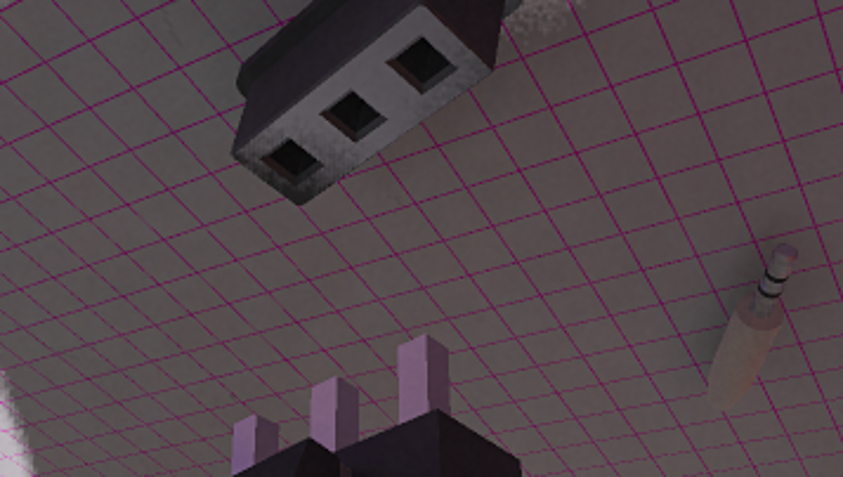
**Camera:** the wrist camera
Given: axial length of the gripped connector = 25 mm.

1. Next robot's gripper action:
Swing the gripped connector's tail end 10 degrees left, pivoting on its leading end. Turn it 7 degrees counterclockwise, as seen from its tail end. Shift the gripped connector 4.7 mm left and 1.8 mm closer to the camera. Then guide it straight in.
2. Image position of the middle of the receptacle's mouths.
(353, 116)
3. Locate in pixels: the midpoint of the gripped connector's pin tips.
(335, 388)
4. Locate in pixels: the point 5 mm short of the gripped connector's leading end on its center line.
(334, 429)
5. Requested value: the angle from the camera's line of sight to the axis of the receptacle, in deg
43 degrees
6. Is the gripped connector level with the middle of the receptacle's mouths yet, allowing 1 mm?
No
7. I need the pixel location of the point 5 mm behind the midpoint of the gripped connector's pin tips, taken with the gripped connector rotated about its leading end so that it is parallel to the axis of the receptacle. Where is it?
(326, 427)
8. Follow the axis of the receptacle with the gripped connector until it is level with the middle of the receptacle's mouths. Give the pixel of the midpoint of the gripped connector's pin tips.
(388, 136)
